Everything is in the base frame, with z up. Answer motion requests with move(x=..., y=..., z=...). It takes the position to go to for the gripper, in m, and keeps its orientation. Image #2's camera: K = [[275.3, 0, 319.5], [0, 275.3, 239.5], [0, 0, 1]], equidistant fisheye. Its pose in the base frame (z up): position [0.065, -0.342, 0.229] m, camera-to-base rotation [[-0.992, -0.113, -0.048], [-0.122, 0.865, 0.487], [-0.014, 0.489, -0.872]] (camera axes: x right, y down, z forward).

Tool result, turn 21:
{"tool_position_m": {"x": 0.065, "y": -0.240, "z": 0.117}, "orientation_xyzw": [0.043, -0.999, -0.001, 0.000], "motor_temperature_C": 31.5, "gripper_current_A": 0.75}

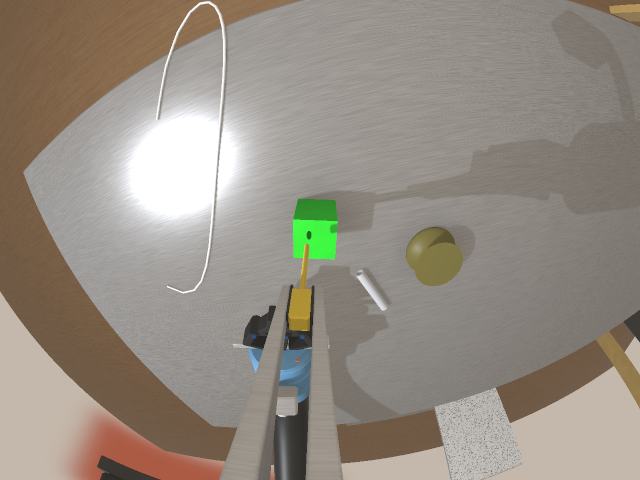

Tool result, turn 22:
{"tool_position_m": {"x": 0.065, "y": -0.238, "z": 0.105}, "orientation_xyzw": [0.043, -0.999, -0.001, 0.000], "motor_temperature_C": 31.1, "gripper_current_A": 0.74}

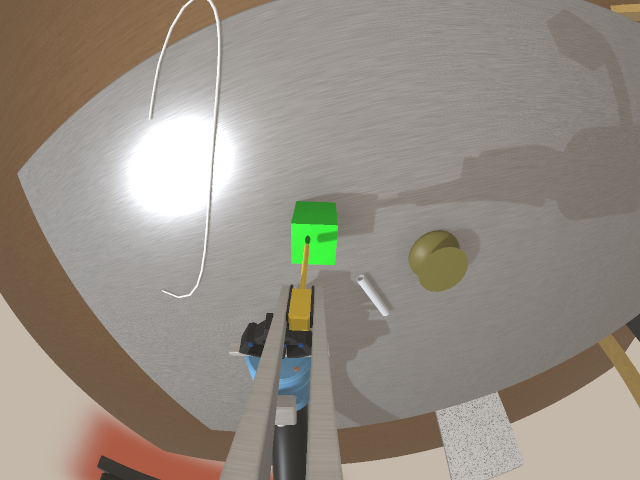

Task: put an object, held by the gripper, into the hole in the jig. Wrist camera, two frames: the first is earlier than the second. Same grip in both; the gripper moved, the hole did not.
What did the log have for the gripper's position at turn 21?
{"x": 0.065, "y": -0.240, "z": 0.117}
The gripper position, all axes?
{"x": 0.065, "y": -0.238, "z": 0.105}
